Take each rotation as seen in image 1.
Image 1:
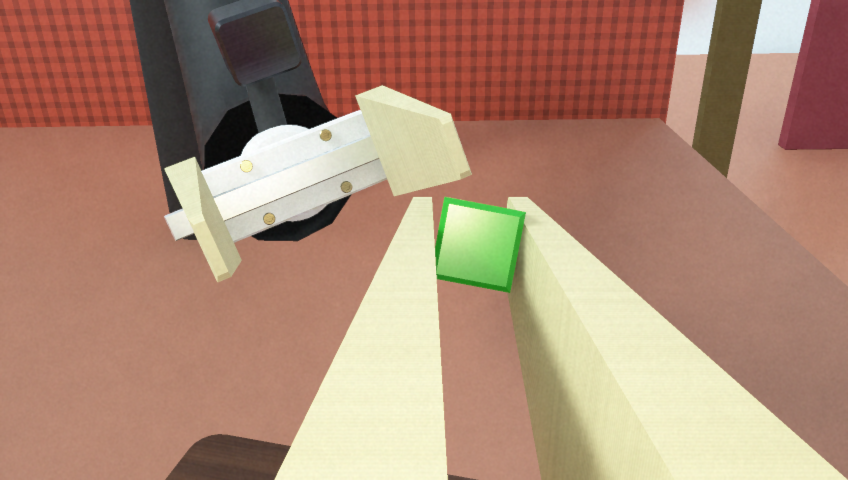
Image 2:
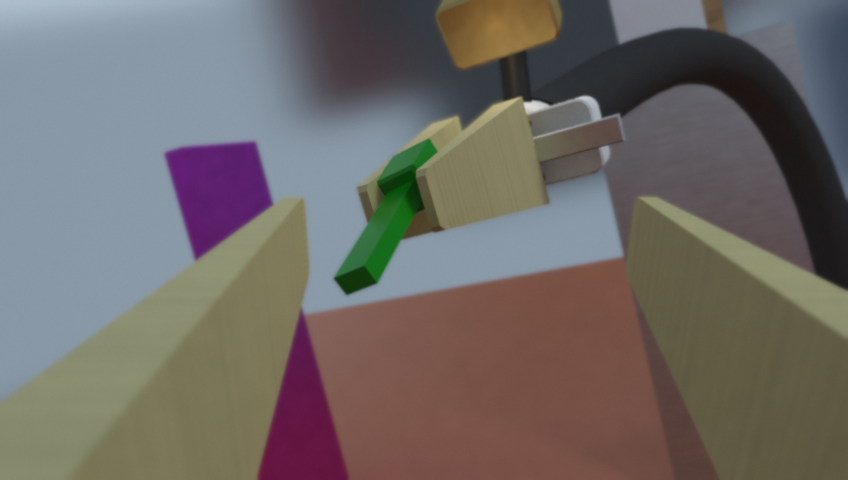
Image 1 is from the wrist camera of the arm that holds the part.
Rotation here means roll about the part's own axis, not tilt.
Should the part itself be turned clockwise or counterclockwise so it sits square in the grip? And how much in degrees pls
11 degrees counterclockwise

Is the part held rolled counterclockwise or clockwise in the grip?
Clockwise

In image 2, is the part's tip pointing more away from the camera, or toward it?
Toward
